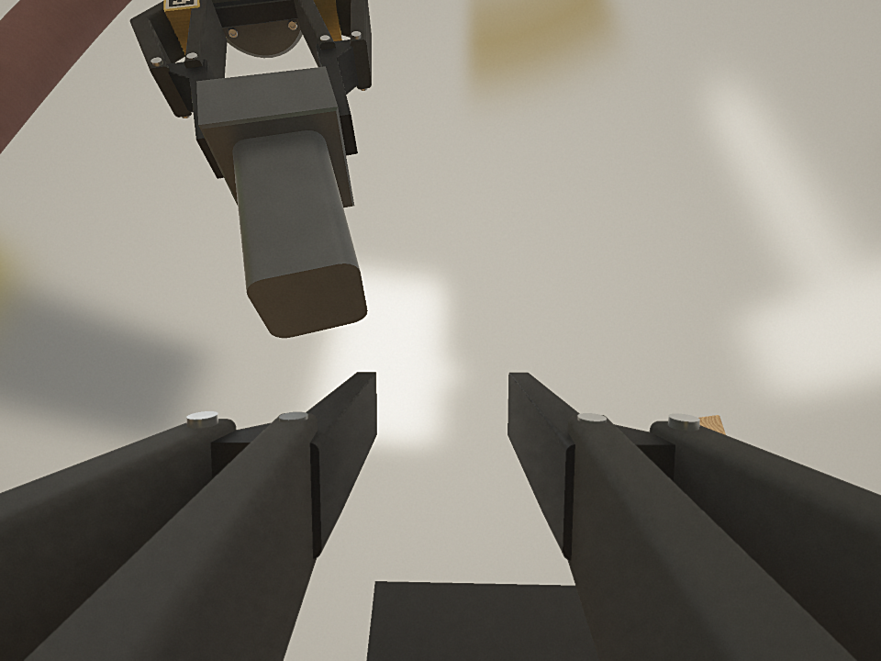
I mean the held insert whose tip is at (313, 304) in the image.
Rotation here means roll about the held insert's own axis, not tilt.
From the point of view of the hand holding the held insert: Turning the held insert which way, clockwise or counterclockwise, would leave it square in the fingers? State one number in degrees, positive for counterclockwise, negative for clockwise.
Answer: -1.6
